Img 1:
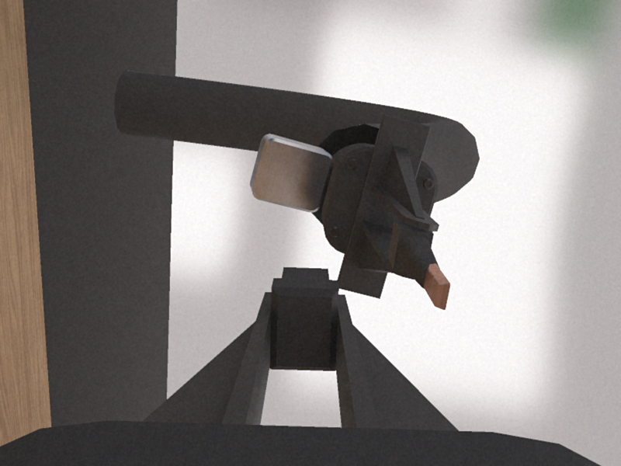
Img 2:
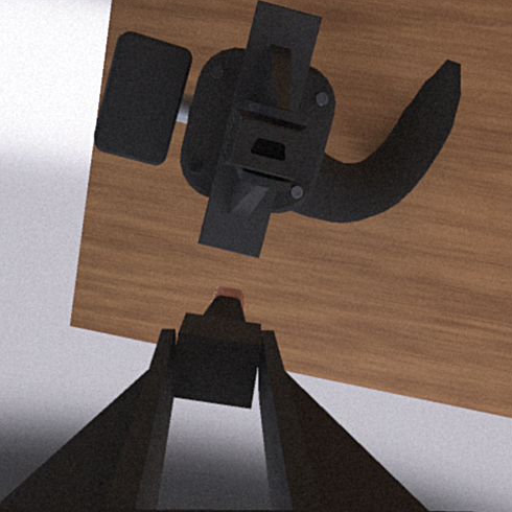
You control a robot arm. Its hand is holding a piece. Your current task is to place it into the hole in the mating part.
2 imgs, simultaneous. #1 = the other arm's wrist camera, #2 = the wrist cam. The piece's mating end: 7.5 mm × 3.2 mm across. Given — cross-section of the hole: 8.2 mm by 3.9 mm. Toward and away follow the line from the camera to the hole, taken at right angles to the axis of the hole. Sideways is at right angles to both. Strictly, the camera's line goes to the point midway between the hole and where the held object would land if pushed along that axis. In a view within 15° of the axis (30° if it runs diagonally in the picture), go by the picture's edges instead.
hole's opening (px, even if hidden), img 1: x=305, y=296
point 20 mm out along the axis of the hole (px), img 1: x=305, y=275
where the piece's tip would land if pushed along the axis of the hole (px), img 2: x=229, y=292
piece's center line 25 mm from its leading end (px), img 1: x=422, y=266

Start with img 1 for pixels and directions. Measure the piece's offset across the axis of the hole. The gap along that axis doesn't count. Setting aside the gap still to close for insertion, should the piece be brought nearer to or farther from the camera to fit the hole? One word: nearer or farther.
nearer

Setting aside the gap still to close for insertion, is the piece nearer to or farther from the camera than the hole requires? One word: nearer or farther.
farther

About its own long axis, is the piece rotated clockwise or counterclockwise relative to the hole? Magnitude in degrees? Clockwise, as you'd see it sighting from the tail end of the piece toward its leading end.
5.8° counterclockwise
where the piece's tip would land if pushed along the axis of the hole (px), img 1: x=443, y=298
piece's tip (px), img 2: x=229, y=294
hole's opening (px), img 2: x=269, y=149
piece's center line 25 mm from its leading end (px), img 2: x=223, y=323
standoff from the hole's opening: 1.5 mm
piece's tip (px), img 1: x=442, y=296
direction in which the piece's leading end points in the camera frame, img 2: [0.02, -0.17, 0.99]

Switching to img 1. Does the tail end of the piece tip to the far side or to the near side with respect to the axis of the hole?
near side

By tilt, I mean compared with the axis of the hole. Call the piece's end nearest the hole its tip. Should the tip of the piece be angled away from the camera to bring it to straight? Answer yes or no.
no
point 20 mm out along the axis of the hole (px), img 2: x=275, y=155

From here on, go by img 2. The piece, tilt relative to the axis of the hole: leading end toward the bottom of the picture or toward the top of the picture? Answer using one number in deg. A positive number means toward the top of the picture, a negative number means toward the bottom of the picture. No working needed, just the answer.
-1.0
